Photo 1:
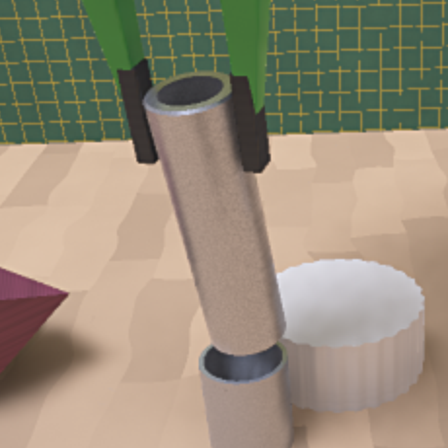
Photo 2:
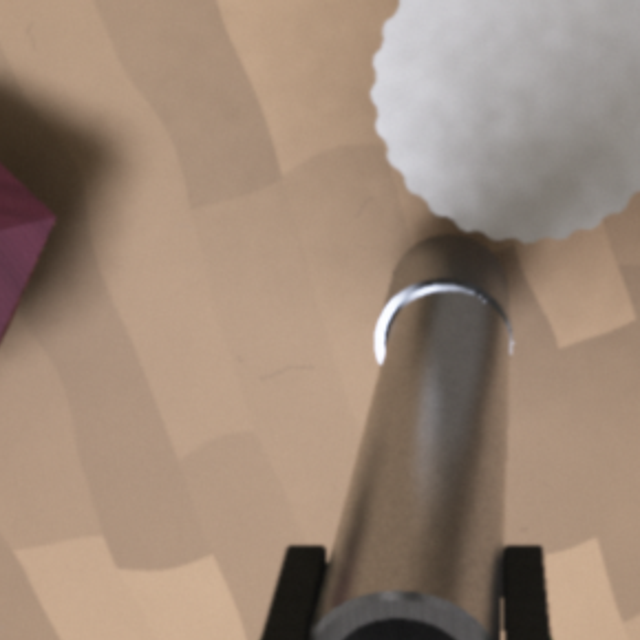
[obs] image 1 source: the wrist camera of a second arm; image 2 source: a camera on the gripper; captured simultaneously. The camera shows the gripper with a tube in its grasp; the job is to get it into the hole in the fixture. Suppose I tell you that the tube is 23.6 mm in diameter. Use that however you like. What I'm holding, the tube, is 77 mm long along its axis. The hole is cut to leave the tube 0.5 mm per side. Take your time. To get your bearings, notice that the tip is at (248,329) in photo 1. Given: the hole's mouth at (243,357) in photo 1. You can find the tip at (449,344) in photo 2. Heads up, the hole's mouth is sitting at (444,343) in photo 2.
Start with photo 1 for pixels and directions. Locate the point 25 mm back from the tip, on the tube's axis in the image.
(231,262)

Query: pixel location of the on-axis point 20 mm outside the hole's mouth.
(236,301)

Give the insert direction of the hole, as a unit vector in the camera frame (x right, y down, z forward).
[0.03, 0.83, 0.56]

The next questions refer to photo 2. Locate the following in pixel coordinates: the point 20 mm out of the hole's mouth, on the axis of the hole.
(440,384)

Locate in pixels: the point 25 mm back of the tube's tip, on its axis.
(438,419)

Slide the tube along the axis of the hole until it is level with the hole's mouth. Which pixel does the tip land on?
(450,328)

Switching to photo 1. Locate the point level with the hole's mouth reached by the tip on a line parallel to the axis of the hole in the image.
(250,352)

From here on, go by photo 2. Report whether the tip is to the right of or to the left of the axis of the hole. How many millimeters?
1 mm right

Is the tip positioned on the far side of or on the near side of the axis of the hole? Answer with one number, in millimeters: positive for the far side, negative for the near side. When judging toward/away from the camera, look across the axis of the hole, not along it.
-3

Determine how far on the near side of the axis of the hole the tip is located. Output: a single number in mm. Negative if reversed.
3

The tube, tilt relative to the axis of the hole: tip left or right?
right

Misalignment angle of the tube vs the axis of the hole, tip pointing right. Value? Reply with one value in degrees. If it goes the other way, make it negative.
2

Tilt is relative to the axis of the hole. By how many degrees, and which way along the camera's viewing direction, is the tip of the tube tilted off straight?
9° toward the camera

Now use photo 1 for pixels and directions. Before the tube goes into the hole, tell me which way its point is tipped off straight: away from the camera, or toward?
Away

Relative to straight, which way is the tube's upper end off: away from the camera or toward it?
Its upper end is off toward the camera.
